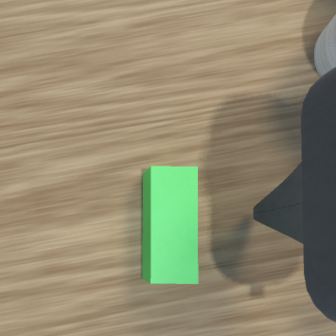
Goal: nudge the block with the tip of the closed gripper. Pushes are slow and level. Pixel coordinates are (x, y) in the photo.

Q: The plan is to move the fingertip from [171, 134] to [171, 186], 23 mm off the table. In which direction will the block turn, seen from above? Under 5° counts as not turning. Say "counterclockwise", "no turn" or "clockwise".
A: no turn
